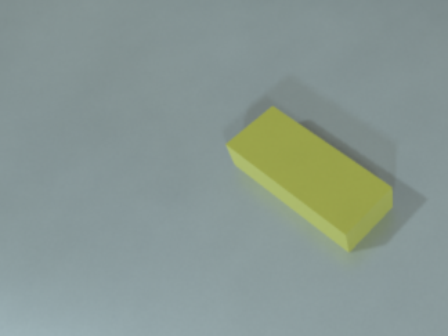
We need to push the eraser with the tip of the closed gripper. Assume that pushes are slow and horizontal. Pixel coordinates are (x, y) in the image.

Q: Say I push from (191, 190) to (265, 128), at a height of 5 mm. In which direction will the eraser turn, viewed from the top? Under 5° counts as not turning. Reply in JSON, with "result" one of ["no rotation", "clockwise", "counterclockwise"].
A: {"result": "clockwise"}
